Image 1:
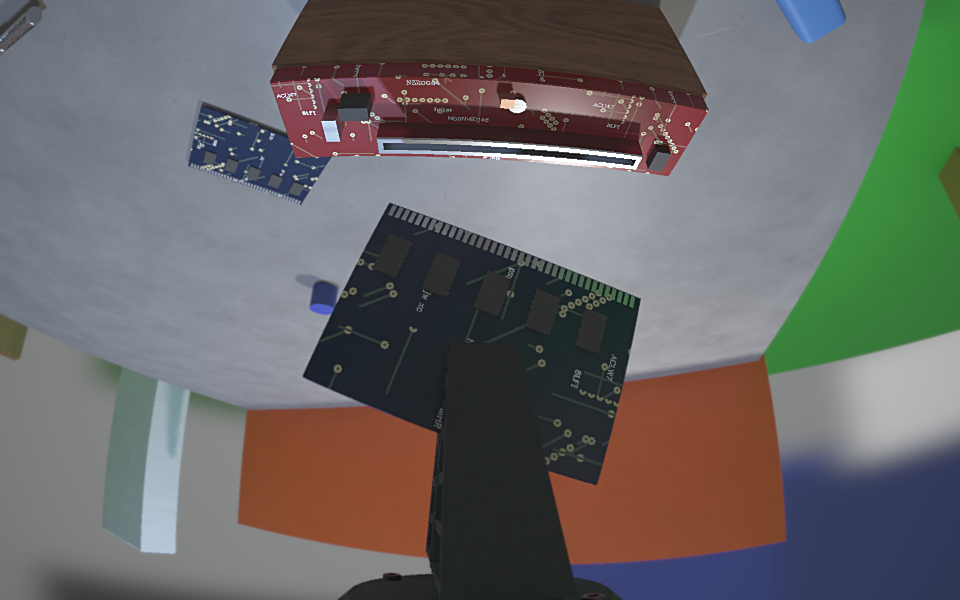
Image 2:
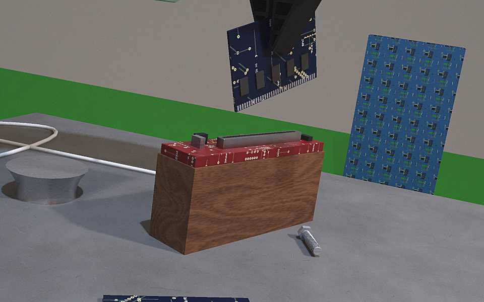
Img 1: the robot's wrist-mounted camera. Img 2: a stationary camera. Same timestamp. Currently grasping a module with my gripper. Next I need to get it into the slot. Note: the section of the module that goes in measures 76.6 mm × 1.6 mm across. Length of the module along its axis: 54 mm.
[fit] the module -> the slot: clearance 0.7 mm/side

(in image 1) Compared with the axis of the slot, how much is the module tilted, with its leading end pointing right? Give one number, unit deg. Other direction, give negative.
19

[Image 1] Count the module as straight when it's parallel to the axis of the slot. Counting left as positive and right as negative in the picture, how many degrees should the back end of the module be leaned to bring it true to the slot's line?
-19°

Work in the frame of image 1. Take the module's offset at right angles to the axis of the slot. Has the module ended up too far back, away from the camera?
Yes

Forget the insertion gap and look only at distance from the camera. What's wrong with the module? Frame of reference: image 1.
Too far from the camera.

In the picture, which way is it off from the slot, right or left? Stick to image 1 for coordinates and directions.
left

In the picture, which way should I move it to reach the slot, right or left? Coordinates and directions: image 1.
right

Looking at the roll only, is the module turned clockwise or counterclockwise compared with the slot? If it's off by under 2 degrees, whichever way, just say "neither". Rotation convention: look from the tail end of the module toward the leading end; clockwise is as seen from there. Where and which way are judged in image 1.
clockwise

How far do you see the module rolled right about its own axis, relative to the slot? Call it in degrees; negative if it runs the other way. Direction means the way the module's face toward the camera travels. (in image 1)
4

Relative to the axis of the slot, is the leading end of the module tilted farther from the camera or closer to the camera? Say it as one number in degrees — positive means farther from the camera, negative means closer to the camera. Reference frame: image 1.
2
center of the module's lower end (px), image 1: (516, 250)
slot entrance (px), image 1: (513, 151)
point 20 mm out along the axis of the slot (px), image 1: (517, 203)
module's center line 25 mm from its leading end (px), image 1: (488, 330)
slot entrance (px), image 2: (262, 134)
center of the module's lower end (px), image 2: (277, 93)
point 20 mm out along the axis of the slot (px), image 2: (266, 106)
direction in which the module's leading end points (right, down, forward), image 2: [0.08, 0.88, 0.47]
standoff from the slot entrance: 30.3 mm
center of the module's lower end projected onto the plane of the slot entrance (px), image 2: (271, 136)
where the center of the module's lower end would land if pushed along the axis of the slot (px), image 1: (512, 168)
